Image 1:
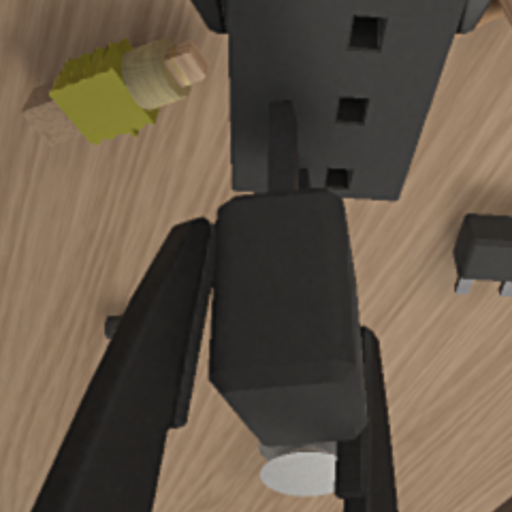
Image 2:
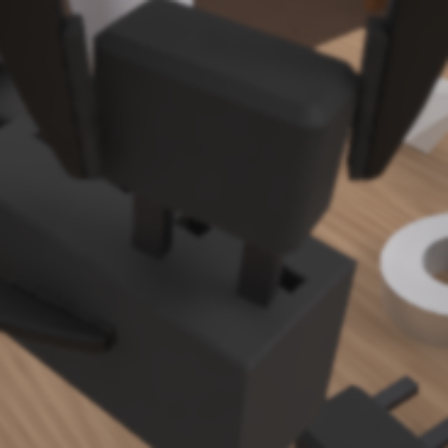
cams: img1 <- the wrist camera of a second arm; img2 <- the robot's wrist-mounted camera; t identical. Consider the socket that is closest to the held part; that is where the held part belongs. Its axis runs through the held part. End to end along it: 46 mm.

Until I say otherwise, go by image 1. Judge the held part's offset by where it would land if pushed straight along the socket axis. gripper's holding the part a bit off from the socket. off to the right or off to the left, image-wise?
to the left
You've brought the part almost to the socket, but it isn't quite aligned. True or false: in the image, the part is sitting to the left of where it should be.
True
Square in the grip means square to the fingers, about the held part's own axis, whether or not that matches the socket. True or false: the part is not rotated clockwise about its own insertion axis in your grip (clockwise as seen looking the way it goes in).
False
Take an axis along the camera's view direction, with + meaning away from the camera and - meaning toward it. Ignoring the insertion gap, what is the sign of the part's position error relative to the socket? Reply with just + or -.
-
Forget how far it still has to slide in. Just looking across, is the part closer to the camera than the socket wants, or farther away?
closer
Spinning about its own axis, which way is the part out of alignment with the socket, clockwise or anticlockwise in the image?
It's out anticlockwise.
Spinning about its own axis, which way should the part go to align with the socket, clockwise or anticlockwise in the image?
It should go clockwise.
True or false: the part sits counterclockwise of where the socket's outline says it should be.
True.
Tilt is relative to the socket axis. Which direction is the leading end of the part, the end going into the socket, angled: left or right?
left
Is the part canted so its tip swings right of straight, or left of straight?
Left
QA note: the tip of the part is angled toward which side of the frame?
Left
